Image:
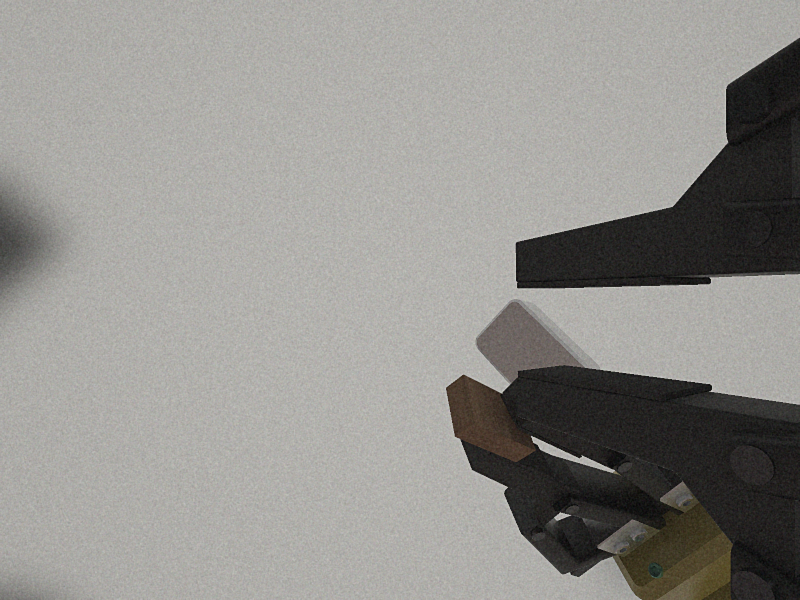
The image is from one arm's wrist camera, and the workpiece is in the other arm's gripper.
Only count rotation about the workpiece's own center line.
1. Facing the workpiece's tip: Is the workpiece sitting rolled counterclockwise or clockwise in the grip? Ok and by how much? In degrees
11 deg clockwise
